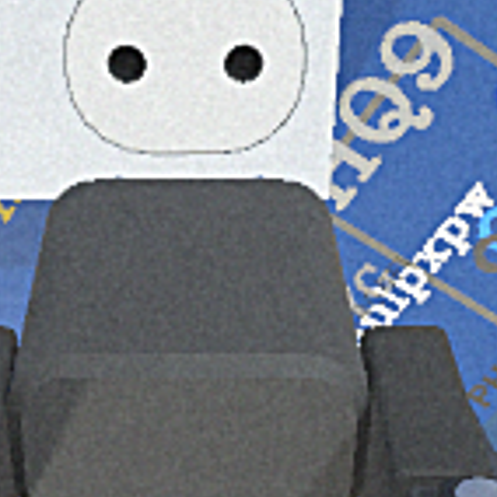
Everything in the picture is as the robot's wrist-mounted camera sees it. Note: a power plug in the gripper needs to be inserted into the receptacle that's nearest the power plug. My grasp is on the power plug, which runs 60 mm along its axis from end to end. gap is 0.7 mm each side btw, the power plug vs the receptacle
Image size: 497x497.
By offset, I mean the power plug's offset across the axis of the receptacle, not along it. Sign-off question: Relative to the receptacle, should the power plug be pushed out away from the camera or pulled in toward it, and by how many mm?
In toward the camera, 2.7 mm
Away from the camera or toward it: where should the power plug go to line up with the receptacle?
Toward it
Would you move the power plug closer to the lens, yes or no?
Yes
